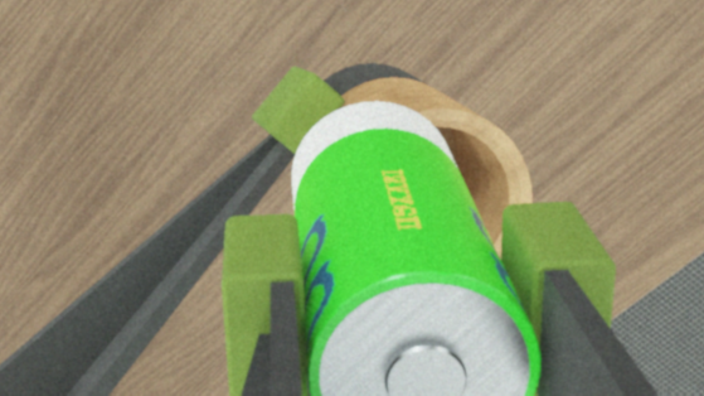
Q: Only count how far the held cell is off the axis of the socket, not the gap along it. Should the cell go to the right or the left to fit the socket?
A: It should go to the right.
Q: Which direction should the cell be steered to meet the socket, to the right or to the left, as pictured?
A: It should be steered to the right.
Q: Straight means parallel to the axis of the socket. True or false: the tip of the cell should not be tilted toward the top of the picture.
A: True
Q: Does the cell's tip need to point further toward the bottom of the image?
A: Yes
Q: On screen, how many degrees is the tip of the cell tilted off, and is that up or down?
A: 10.2°, up
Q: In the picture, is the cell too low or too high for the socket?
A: It's too high in the picture.
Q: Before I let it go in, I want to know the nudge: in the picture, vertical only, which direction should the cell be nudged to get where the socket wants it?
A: Down
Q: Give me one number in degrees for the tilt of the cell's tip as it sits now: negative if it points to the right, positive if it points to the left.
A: -6.6°
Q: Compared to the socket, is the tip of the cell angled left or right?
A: Right.
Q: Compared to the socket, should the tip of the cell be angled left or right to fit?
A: Left.
